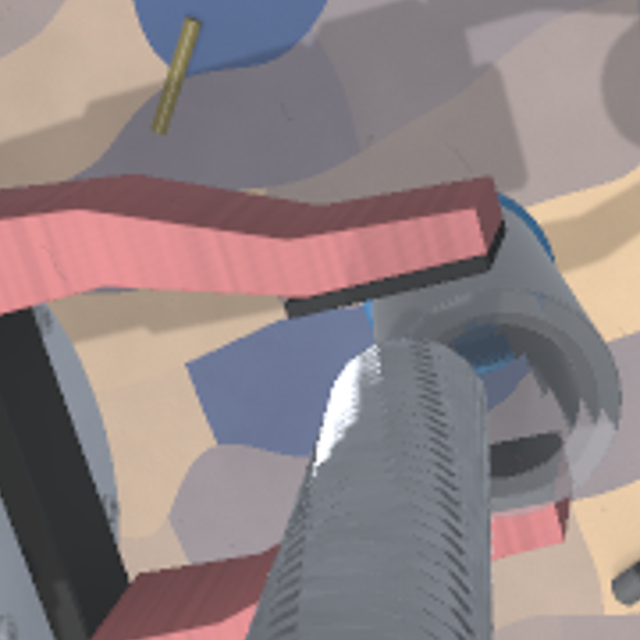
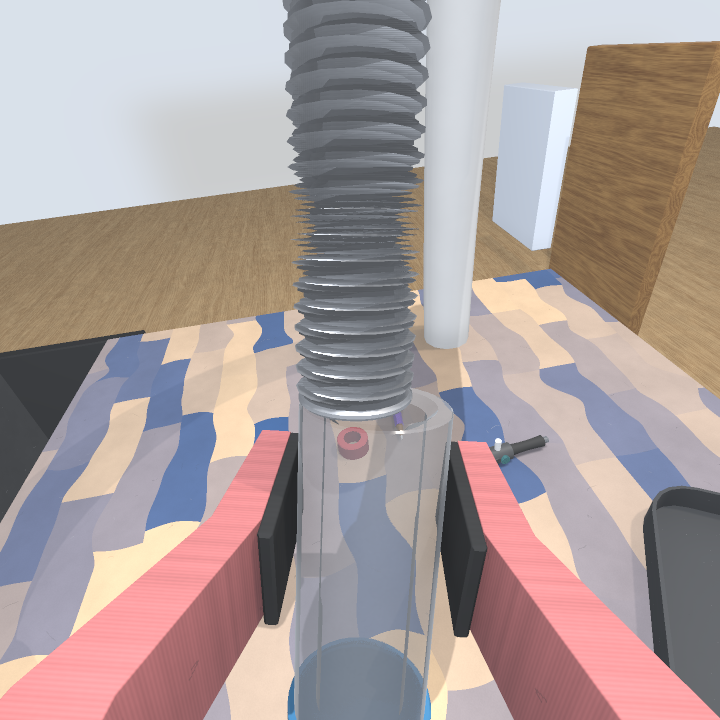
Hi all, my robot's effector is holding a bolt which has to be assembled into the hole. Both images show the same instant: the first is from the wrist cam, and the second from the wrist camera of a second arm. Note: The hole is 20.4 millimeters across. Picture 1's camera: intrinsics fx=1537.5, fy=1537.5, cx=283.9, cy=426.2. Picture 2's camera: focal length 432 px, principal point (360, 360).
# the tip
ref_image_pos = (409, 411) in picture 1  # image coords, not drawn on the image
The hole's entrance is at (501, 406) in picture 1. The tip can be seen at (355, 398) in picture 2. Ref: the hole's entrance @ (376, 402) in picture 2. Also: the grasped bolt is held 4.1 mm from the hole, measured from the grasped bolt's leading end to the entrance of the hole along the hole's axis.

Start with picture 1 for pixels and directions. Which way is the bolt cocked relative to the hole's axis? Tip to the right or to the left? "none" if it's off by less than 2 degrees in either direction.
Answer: right
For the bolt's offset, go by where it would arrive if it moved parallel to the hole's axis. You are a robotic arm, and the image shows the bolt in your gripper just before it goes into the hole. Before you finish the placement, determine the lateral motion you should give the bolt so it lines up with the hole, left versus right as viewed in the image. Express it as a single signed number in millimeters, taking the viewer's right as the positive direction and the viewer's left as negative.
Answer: +11.2 mm
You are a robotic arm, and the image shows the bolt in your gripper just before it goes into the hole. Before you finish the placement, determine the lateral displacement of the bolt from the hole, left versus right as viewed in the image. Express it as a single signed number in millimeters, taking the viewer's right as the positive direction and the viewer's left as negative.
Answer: -11.2 mm
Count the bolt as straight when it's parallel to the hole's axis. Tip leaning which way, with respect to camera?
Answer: Away from the camera.
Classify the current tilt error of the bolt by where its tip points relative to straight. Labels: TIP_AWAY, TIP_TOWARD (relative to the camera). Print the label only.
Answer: TIP_AWAY
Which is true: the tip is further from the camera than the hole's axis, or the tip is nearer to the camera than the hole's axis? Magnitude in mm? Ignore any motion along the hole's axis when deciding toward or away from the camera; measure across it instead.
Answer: nearer, 3.5 mm
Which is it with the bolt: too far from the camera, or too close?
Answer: Too close to the camera, 3.5 mm.
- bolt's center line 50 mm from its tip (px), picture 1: (384, 563)
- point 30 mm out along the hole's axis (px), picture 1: (528, 487)
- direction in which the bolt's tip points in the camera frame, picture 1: [0.12, -0.29, 0.95]
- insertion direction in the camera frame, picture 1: [0.03, -0.30, 0.95]
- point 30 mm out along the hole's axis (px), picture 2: (384, 246)
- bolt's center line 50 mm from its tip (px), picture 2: (356, 60)
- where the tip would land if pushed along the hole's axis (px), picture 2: (354, 421)
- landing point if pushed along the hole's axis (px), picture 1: (407, 402)
